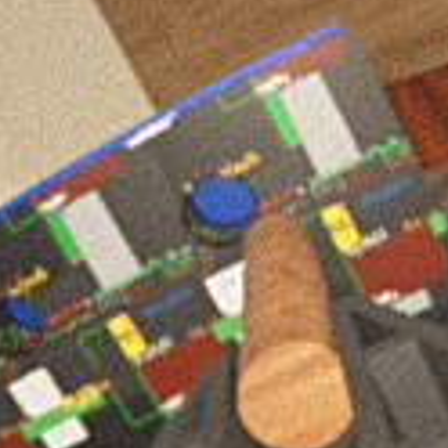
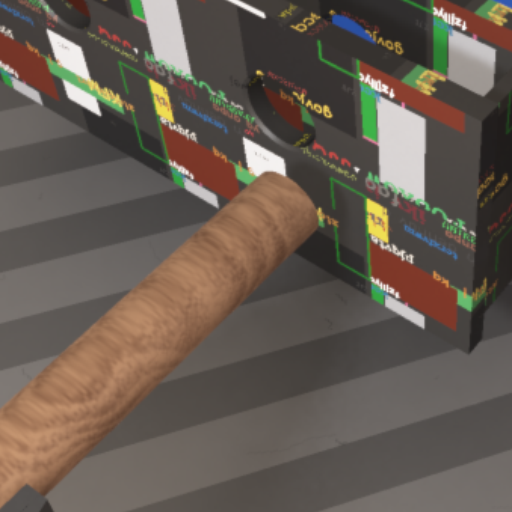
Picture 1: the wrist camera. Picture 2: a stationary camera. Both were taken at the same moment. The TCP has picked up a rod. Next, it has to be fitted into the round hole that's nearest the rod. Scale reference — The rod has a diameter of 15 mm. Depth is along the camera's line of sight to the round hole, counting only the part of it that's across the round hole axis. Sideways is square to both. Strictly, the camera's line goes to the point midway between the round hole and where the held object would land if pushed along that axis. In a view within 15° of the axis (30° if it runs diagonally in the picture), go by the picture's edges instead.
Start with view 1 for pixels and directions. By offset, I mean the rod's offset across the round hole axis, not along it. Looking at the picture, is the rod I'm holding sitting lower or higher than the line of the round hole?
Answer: lower
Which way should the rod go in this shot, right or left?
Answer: It should go left.
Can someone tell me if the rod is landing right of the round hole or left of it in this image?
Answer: It's landing right of it.
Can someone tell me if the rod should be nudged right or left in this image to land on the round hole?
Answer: It should be nudged left.
